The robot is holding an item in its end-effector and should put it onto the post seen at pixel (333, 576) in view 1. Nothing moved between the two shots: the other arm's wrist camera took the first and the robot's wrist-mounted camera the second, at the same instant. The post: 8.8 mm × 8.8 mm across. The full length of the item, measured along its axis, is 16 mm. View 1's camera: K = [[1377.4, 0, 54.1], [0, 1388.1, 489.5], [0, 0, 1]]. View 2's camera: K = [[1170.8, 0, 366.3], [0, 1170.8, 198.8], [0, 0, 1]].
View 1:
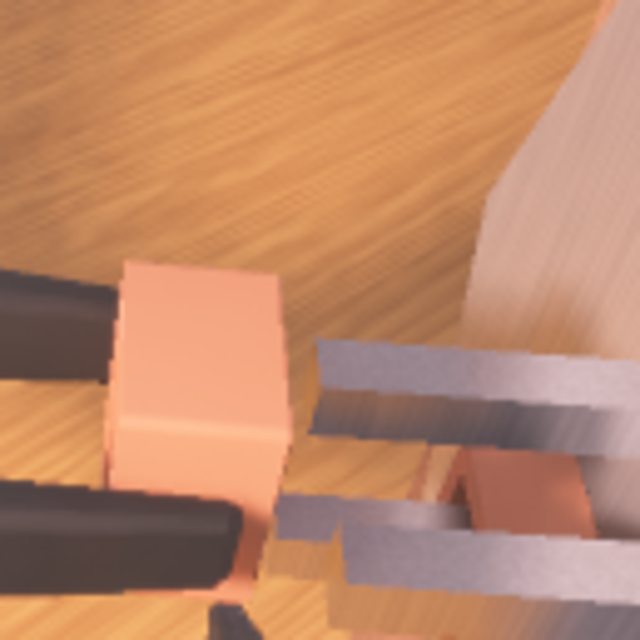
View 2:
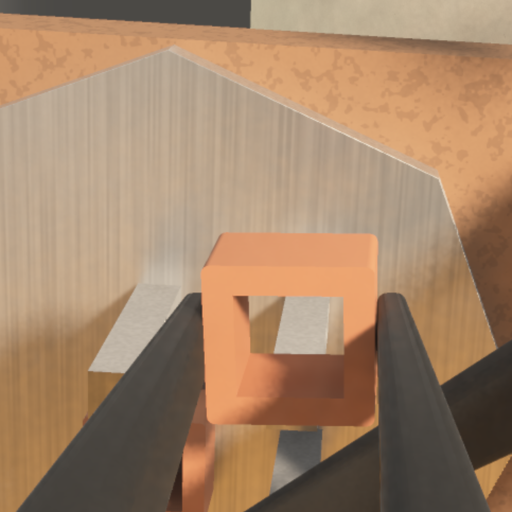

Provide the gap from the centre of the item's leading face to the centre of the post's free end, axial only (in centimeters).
1.22 cm

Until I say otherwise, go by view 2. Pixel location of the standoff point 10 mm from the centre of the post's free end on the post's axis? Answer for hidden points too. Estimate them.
[288, 434]

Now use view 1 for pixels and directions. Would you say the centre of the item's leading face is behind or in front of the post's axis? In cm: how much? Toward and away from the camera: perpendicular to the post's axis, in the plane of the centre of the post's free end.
in front, 1.80 cm

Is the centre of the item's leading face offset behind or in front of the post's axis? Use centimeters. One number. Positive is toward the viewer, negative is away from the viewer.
1.80

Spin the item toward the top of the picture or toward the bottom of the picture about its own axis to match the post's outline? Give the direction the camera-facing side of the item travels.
down

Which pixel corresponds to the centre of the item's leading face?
[264, 439]

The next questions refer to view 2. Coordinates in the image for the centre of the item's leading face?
[299, 307]

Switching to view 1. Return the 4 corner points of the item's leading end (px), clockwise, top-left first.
[279, 269], [294, 436], [249, 608], [240, 442]

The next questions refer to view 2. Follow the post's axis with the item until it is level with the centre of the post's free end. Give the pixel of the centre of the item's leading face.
[303, 280]

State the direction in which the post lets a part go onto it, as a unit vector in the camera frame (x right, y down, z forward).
[0.01, -0.27, 0.96]

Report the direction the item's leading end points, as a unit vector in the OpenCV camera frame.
[0.03, -0.27, 0.96]

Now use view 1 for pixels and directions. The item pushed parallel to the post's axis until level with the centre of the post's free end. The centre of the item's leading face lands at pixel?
[383, 447]

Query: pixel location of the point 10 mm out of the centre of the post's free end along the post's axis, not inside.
[247, 570]

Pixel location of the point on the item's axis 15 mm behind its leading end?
[117, 426]

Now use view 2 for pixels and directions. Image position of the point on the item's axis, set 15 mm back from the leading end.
[289, 345]

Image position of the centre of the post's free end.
[292, 406]

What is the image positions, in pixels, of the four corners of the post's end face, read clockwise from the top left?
[267, 381], [319, 384], [317, 431], [265, 428]

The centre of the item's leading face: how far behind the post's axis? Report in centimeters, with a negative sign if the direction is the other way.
-2.28

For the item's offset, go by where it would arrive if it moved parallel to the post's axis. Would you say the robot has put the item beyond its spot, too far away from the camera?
No
